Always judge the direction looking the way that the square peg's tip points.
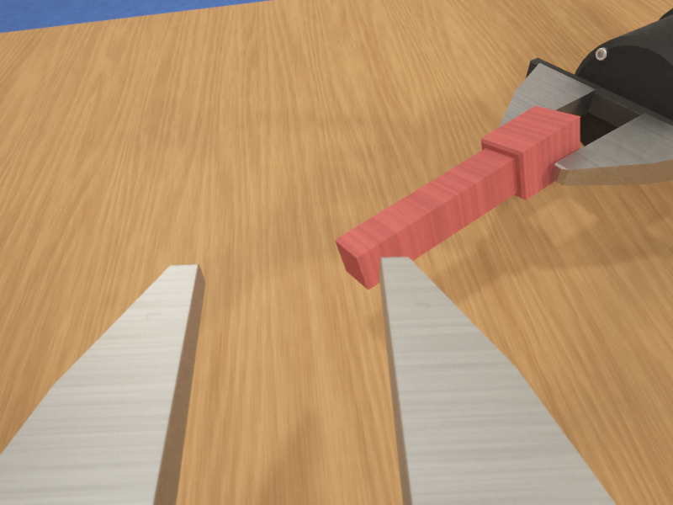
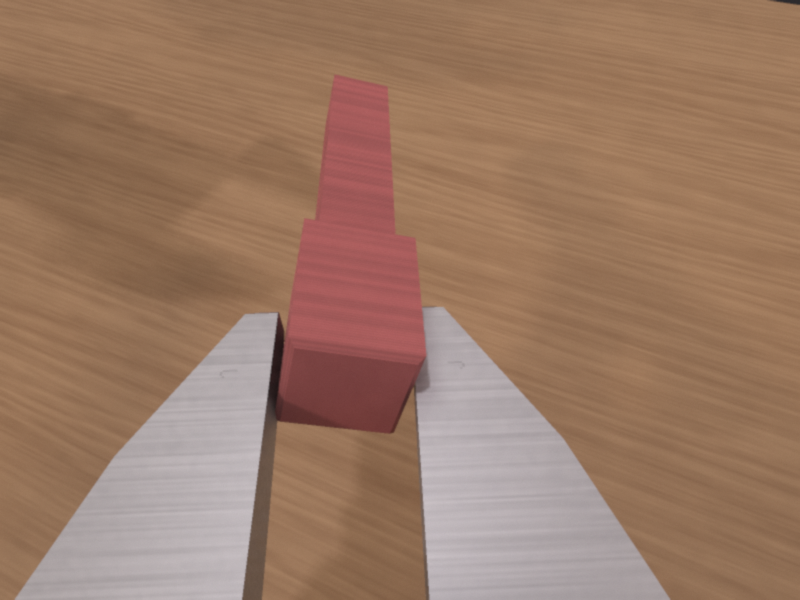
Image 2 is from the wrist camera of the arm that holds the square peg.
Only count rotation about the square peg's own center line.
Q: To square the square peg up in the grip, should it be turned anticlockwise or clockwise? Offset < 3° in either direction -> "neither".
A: Anticlockwise
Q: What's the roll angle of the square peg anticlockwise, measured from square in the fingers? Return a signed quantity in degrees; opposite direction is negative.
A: -15
